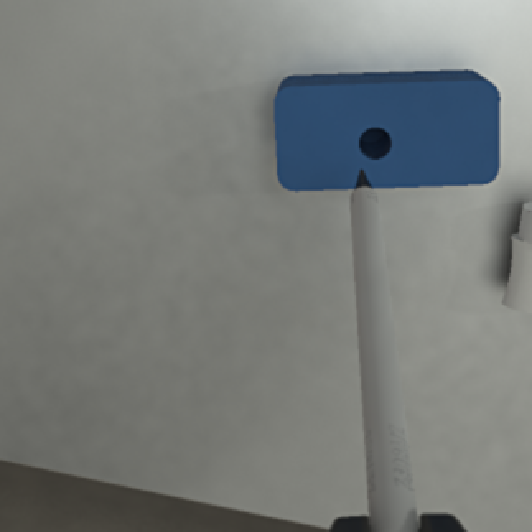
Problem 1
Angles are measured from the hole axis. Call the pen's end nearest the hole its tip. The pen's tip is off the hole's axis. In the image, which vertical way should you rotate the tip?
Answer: Down

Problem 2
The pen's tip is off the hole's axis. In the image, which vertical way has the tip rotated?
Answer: Up

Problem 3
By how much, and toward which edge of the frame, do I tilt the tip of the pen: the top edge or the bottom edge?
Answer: 15° toward the bottom edge

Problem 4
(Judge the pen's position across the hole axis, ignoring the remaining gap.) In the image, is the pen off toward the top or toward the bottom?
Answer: Bottom

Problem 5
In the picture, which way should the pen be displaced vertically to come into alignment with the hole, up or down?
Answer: Up

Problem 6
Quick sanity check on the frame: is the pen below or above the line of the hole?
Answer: Below

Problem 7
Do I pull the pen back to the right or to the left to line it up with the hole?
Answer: right

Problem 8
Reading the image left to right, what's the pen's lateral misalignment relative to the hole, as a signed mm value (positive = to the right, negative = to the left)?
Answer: -5.6 mm

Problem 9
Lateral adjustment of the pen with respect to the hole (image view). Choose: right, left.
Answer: Right
